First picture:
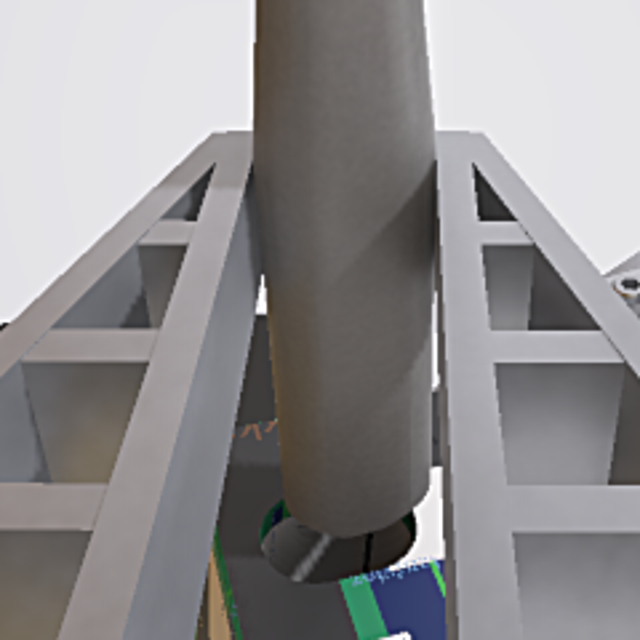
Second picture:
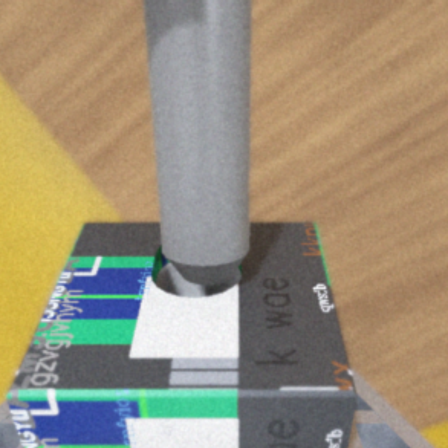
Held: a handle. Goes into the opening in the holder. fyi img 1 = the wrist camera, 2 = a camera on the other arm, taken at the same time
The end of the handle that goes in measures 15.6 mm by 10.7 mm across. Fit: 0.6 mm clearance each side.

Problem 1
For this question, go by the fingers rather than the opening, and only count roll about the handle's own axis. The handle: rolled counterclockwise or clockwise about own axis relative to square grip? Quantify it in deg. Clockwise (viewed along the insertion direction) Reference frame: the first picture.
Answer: counterclockwise, 18.5°

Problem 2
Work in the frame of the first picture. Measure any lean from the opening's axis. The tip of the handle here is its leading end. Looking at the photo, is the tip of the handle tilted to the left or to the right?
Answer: To the right.

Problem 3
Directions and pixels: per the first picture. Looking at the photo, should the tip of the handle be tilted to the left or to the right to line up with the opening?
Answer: To the left.

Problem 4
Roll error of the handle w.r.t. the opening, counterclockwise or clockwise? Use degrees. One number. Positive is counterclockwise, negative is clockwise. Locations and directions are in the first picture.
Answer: -1.4

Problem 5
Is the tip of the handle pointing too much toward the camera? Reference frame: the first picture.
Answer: No

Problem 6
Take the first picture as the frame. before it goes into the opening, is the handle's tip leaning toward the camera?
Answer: no

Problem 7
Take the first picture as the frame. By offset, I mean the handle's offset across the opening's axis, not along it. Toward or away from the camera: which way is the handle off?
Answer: Away from the camera

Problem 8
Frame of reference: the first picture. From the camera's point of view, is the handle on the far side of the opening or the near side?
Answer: The far side
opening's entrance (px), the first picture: (339, 529)
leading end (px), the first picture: (358, 508)
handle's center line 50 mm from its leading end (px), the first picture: (343, 98)
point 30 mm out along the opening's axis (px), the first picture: (360, 302)
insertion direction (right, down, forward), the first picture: [-0.09, 0.88, 0.48]
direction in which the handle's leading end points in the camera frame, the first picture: [0.00, 0.86, 0.51]
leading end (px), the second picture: (208, 269)
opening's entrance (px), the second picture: (197, 263)
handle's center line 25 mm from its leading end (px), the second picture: (201, 49)
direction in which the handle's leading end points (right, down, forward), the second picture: [0.00, 0.83, 0.56]
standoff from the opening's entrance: 0.6 mm
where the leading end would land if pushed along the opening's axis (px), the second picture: (208, 273)
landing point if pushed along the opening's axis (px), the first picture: (358, 512)

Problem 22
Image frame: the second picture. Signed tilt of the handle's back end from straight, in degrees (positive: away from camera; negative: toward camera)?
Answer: +5.9°

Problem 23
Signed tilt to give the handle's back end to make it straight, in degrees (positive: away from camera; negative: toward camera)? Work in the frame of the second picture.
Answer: -5.9°
